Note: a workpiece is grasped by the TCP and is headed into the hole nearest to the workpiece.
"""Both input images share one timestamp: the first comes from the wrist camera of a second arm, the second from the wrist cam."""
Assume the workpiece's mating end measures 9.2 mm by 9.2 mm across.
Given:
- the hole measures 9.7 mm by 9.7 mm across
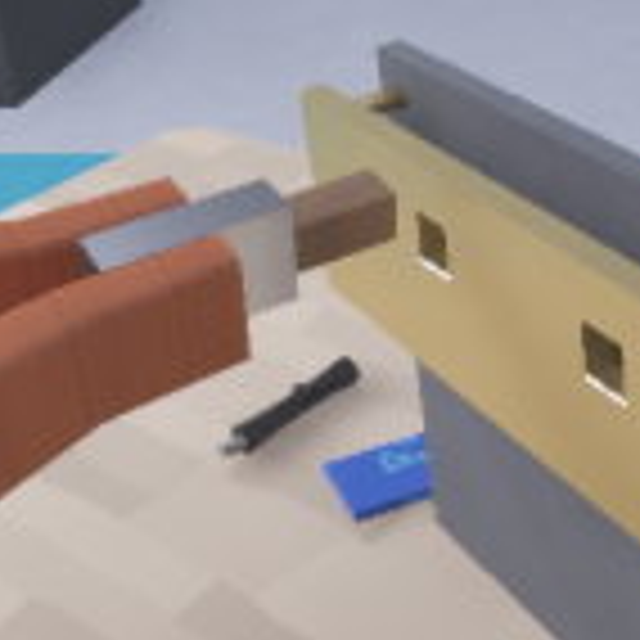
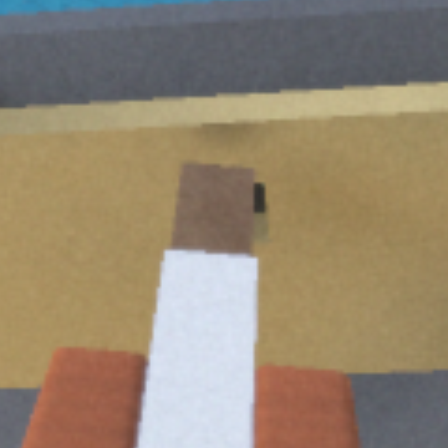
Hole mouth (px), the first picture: [432, 244]
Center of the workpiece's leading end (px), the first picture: [383, 202]
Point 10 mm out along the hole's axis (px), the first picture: [382, 262]
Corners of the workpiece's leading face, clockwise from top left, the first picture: [370, 169], [396, 193], [397, 236], [372, 211]
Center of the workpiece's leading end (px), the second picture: [216, 193]
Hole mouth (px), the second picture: [231, 215]
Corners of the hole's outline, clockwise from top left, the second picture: [192, 188], [263, 184], [269, 242], [199, 245]
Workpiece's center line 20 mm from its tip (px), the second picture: [204, 326]
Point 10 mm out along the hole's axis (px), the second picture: [227, 273]
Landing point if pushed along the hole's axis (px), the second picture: [219, 150]
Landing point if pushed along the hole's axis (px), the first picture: [424, 188]

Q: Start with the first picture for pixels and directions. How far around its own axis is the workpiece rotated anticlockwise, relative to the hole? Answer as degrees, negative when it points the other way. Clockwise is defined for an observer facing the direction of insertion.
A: -10

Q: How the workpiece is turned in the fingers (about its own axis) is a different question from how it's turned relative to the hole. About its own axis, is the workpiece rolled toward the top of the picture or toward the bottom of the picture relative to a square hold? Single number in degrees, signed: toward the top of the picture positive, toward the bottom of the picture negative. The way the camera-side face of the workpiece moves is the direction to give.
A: 0

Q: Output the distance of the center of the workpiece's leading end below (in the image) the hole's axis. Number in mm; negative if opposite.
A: -10

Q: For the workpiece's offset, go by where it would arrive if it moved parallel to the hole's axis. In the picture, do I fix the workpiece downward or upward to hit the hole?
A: Fix it downward in the picture.

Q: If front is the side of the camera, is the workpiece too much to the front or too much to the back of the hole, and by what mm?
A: Too much to the front, 5 mm.
